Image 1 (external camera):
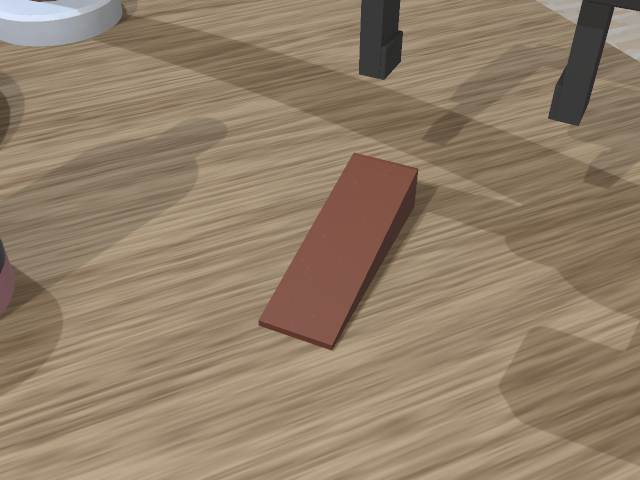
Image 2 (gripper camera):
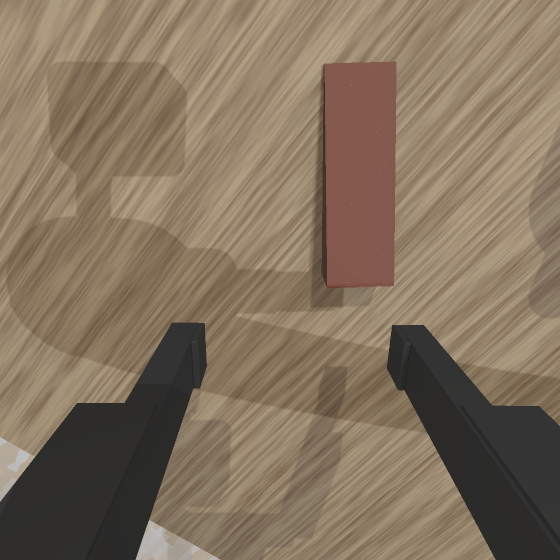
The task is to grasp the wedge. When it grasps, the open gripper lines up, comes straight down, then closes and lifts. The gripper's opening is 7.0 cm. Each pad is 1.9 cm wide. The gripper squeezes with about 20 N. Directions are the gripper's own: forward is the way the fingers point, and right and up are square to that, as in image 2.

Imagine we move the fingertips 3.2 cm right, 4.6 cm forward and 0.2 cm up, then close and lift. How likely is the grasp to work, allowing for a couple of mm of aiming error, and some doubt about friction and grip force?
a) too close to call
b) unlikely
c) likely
a

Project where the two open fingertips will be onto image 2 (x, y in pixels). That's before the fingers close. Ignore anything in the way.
(286, 297) and (426, 299)

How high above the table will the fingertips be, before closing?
1.6 cm

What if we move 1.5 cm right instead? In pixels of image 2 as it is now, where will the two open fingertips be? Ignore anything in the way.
(245, 345) and (427, 347)

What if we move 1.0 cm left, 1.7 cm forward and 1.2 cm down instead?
(191, 350) and (352, 352)

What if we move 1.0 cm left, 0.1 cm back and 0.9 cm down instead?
(179, 367) and (360, 368)

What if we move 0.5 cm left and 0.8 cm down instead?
(193, 363) and (372, 365)

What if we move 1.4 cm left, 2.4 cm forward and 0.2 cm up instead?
(183, 313) and (343, 314)

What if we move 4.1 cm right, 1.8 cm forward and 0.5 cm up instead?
(309, 315) and (472, 317)
